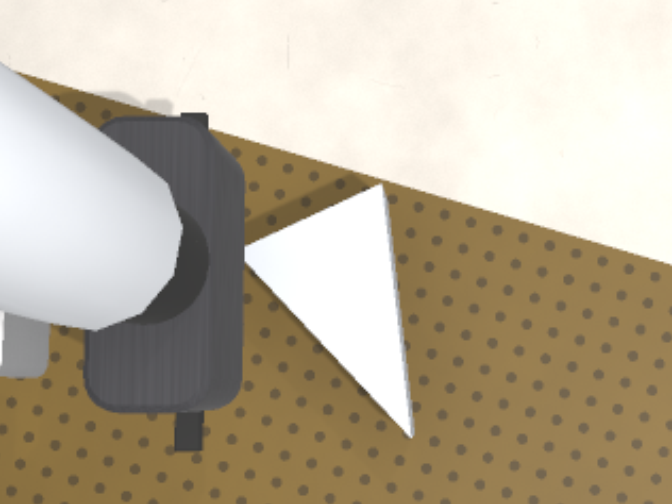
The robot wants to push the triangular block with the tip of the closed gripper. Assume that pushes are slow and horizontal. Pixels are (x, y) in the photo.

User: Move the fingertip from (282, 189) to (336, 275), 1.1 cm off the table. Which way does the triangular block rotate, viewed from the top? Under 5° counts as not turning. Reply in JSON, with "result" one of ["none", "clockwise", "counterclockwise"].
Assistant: {"result": "none"}
